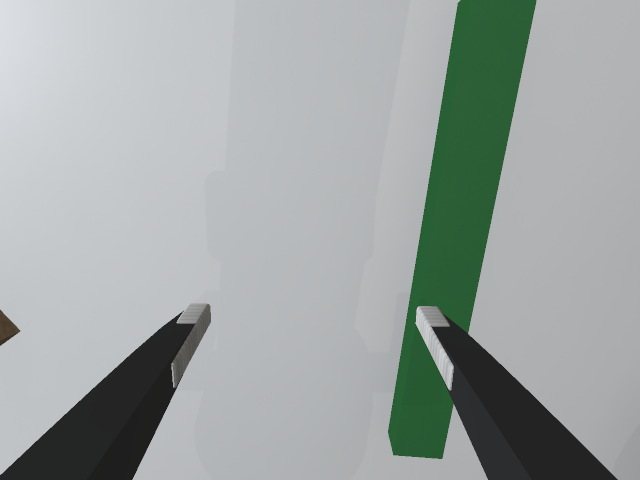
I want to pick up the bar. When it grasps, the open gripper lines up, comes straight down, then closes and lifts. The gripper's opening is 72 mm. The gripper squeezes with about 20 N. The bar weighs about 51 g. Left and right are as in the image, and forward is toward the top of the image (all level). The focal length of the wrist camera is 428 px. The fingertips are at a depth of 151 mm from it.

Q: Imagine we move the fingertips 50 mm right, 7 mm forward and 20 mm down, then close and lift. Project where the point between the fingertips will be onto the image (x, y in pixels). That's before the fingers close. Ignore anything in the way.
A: (442, 276)

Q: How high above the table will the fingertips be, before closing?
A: 11 mm

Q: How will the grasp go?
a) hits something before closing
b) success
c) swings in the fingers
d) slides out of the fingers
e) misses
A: b

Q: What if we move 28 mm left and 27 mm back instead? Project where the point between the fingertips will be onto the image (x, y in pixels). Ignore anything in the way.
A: (237, 381)
